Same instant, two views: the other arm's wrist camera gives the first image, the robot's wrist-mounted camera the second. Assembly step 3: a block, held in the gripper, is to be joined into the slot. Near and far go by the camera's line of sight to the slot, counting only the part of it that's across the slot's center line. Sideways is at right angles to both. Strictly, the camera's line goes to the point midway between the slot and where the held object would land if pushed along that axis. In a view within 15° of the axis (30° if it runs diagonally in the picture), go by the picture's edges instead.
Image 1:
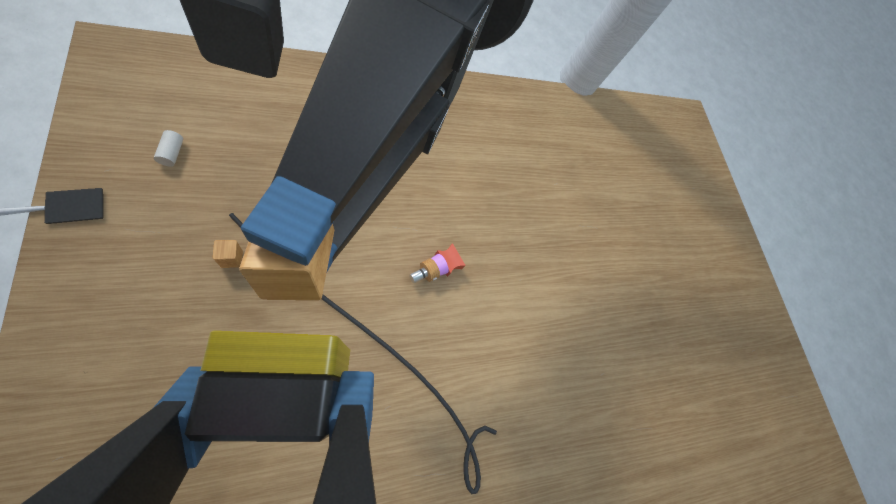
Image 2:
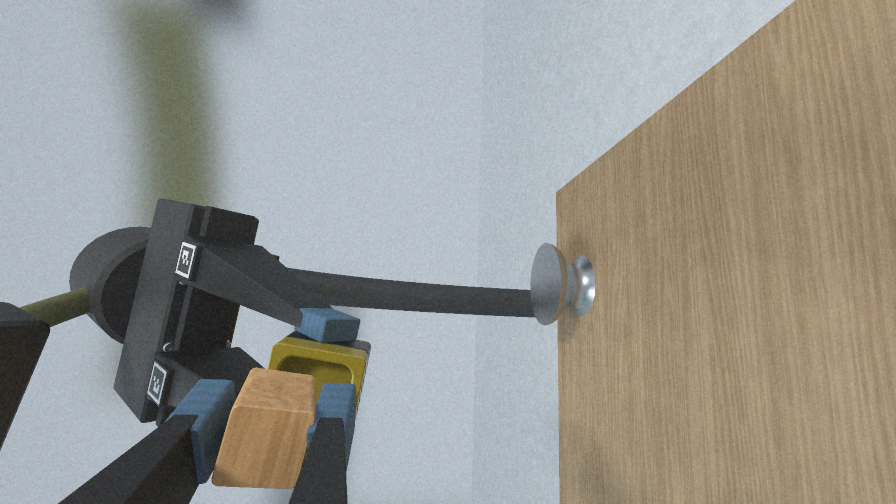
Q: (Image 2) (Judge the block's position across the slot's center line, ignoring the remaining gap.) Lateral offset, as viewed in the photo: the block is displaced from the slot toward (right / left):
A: Left

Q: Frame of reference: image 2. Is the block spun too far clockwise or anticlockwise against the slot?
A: clockwise

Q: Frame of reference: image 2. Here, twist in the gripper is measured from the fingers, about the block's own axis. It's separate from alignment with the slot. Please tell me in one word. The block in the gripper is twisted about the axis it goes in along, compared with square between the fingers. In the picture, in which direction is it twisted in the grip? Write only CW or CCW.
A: CW

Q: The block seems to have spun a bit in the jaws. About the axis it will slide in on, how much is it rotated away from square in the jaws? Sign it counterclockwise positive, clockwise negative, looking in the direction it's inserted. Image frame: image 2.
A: -11°

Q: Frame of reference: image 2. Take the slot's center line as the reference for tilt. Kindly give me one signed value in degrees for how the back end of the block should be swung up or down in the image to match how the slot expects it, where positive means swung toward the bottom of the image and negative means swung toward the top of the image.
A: -2°

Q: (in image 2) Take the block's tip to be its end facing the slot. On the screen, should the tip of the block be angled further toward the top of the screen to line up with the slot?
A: No

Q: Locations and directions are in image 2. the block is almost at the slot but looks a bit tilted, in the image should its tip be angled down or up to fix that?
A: its tip should be angled down.

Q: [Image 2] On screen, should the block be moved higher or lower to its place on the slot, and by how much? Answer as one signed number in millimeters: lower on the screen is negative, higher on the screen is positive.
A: -4 mm

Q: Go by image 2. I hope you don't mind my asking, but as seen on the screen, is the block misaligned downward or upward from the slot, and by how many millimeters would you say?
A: Upward, 4 mm

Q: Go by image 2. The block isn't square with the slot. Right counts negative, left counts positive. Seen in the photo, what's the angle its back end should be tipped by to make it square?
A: 13°

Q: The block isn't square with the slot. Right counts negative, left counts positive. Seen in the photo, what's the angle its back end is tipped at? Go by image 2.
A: -13°

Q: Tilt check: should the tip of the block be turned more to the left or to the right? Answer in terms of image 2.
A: right
